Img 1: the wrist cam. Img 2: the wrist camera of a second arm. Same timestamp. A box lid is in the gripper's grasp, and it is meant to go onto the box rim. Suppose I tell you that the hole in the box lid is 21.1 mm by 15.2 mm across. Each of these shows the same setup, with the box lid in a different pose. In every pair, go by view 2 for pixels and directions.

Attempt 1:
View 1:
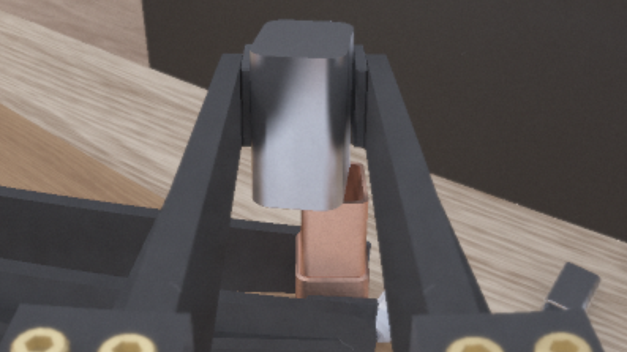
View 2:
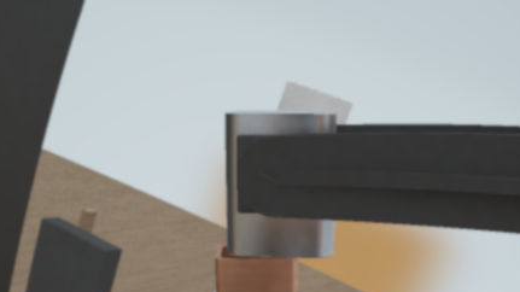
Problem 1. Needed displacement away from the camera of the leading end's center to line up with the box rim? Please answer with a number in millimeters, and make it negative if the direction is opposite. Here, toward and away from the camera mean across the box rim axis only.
6.7
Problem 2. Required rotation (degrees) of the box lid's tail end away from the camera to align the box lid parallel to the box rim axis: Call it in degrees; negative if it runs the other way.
0
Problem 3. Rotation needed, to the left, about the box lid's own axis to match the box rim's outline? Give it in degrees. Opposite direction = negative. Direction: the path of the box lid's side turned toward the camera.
-7
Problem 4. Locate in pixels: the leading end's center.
[282, 247]
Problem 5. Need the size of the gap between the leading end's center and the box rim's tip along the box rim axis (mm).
2.8

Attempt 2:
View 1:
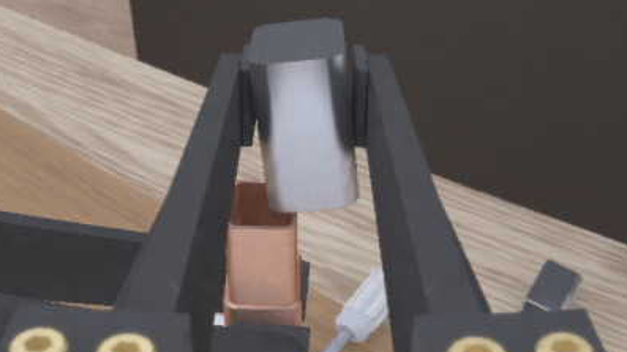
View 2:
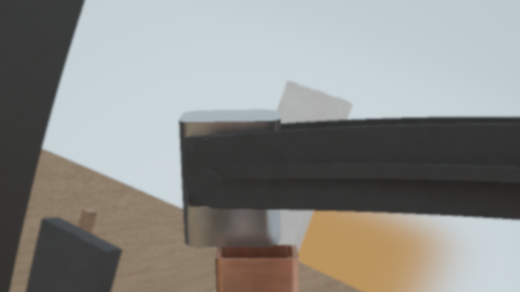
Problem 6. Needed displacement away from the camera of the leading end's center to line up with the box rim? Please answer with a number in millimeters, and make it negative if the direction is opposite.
-10.6
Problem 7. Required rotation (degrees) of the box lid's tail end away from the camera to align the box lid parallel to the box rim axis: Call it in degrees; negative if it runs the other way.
7
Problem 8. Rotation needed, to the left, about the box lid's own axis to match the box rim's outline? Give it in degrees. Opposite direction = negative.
0
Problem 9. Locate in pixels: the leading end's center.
[232, 235]
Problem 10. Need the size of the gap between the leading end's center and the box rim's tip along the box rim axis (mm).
1.7

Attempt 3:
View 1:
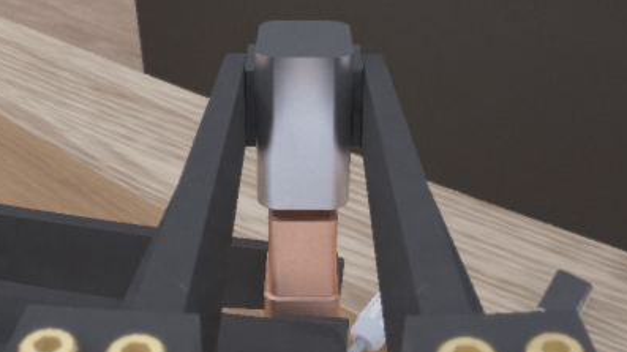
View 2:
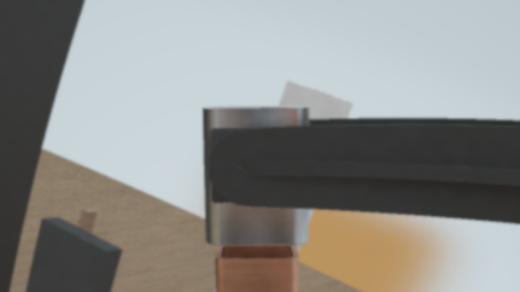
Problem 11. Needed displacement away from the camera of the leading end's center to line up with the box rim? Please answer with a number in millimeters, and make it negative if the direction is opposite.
0.0
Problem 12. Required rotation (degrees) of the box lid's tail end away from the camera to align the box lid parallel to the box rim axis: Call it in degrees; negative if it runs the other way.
0
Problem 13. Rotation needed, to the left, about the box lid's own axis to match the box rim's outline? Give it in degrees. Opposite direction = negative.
0
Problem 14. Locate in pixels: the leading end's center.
[256, 236]
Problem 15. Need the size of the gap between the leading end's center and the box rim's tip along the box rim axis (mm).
3.8

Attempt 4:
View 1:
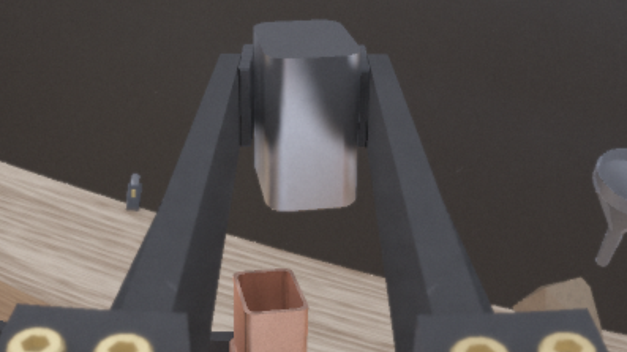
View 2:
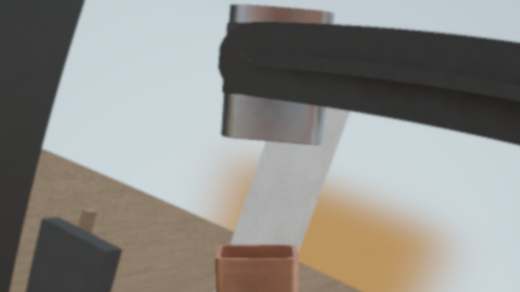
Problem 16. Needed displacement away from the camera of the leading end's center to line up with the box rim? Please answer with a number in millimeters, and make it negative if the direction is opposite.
-6.4
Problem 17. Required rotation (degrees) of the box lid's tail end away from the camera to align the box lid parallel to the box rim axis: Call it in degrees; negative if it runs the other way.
2
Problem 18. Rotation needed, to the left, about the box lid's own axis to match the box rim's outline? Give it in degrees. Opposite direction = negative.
-2
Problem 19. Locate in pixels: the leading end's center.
[271, 137]
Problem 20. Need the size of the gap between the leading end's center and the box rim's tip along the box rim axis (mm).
27.7

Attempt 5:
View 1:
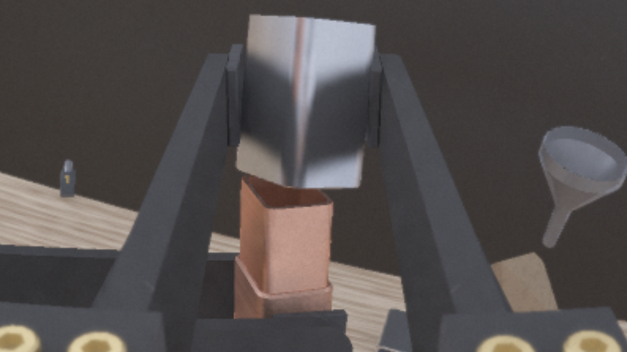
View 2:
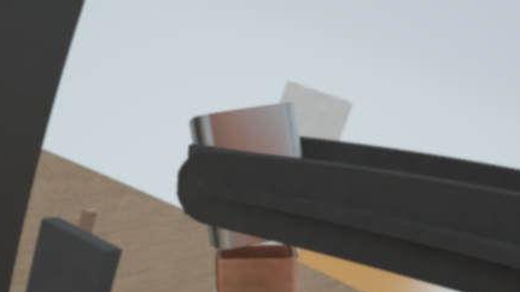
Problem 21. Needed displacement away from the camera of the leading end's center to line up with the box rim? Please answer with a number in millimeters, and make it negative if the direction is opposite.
-1.9
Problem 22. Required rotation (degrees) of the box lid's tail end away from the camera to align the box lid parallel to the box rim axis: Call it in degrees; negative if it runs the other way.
-6
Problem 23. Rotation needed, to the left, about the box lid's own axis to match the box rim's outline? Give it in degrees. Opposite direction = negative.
12
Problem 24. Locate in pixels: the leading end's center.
[260, 238]
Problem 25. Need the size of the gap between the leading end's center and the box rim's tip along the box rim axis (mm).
2.9
